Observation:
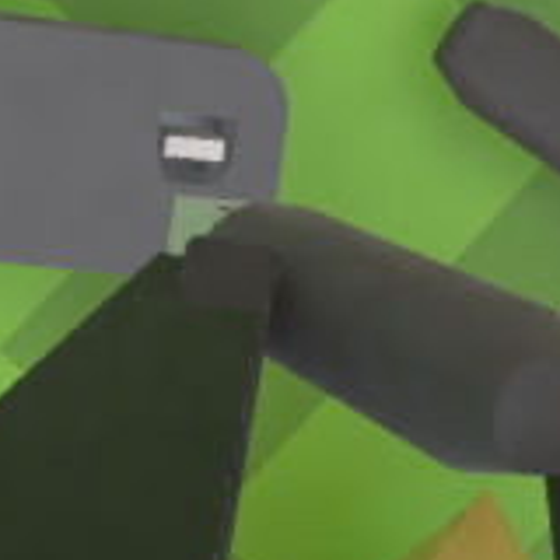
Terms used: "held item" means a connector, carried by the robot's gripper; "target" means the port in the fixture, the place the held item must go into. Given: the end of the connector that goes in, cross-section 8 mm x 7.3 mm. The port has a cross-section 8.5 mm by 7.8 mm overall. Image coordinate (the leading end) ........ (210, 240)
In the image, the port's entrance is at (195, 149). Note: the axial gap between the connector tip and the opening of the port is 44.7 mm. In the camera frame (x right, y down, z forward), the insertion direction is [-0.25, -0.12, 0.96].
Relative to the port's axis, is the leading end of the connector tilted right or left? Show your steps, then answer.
Leading end at (210, 240)
50 mm back along its center line: (527, 400)
If it were straight, that would be at (323, 391)
The difference has a component of 211.5 px right
At about 15.98 px/mm, that's 211.5 / 15.98 = 13.2 mm
Its rear end leans asin(13.2 / 50) = 15° that way, so its leading end points left
So: Left

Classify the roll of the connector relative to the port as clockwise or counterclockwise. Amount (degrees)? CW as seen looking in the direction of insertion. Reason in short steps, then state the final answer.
Across its leading end, its midline runs from (203, 281) to (217, 198)
Matched to the port, that would run from (205, 281) to (216, 198)
So it's rolled about 2° clockwise
So: 2 deg clockwise

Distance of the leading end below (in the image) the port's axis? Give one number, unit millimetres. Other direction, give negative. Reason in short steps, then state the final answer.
Leading end at (210, 240), port at (195, 149)
Gap along the axis ≈ 44.7 mm
Pushed straight in, it lands at (156, 166)
Its miss has a component of 16.0 px toward the bottom of the picture
Scale that way ≈ 8.98 px/mm
Offset = 16.0 / 8.98 = 1.8 mm
So: 1.8

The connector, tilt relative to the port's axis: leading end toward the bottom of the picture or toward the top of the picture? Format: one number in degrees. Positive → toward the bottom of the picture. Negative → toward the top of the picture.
-2

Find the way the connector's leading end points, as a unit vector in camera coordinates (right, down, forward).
[-0.49, -0.15, 0.86]

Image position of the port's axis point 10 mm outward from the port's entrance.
(207, 162)
